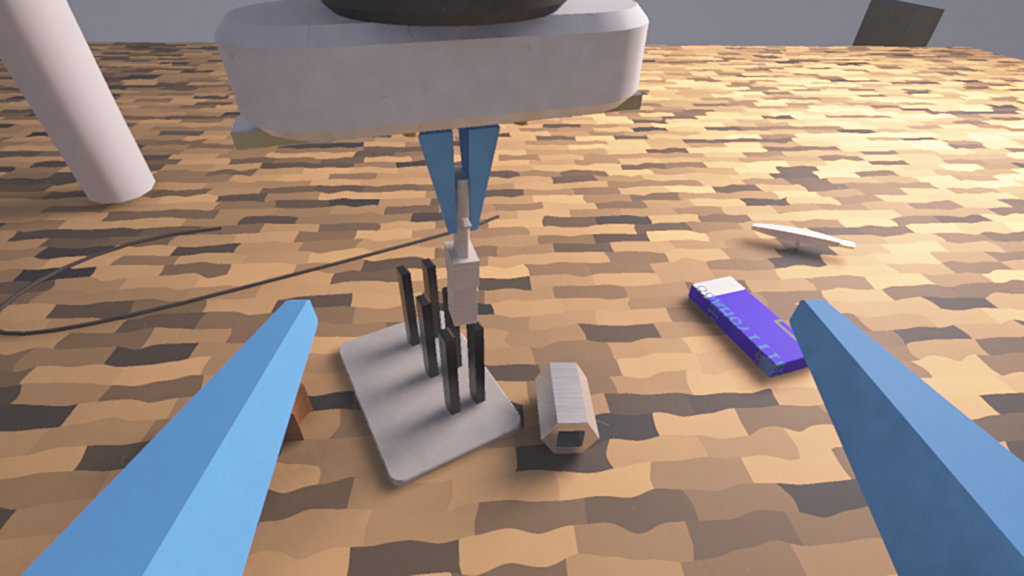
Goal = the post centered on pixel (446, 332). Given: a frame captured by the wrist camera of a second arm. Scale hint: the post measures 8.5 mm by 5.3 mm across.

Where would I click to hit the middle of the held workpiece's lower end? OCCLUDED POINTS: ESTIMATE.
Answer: [462, 315]

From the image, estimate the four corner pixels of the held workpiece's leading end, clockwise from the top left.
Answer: [448, 307], [470, 304], [478, 322], [454, 326]

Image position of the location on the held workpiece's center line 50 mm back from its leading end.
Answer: [460, 214]

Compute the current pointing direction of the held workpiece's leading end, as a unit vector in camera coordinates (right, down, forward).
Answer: [-0.05, 0.80, 0.59]

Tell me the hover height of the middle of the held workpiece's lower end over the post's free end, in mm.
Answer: 9.7 mm

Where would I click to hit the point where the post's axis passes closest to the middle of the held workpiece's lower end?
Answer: [445, 316]

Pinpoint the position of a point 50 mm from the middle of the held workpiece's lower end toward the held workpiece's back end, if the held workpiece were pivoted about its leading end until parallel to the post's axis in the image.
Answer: [457, 216]

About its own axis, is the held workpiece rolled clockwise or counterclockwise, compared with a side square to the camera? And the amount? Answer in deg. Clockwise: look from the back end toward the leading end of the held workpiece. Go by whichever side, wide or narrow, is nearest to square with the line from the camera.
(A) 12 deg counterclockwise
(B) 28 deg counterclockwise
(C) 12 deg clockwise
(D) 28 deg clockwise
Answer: A

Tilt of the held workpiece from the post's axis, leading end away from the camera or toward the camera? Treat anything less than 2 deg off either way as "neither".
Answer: neither

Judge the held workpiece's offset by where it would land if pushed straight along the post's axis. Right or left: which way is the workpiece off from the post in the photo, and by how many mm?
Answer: Right, 7.9 mm

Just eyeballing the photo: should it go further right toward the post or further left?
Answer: It should go further left.

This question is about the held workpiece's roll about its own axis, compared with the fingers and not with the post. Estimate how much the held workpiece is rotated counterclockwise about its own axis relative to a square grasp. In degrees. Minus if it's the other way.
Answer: 0

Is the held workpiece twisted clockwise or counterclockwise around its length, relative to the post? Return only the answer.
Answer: clockwise

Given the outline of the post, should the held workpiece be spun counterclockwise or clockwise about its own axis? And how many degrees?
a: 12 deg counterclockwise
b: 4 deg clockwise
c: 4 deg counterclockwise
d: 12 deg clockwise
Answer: a
